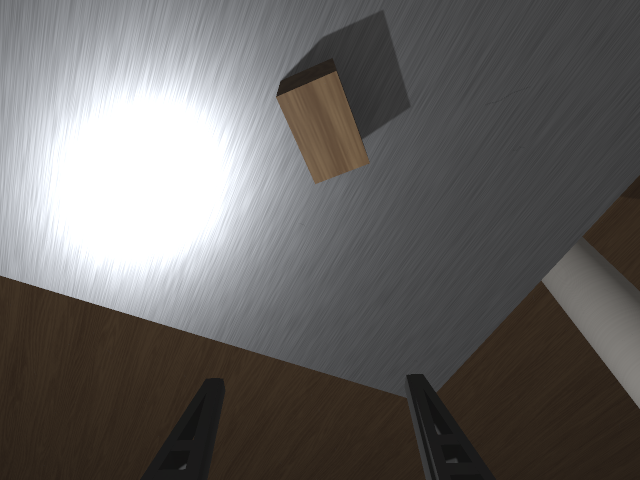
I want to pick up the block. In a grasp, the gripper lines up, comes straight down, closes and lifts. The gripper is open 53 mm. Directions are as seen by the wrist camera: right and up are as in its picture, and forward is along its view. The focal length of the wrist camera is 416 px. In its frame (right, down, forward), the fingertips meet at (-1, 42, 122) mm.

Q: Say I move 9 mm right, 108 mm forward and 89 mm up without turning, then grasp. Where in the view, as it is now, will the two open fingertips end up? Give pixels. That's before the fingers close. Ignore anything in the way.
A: (285, 154) and (380, 153)

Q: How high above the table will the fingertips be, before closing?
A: 23 mm

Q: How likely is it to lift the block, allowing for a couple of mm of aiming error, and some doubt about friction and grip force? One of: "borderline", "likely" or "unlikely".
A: likely

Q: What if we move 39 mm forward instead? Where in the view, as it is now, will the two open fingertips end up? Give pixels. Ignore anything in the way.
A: (247, 349) and (384, 346)

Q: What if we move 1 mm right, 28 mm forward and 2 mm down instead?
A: (244, 363) and (391, 360)

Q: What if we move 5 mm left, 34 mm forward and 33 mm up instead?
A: (232, 264) and (373, 262)

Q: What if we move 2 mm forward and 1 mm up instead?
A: (226, 379) and (403, 376)
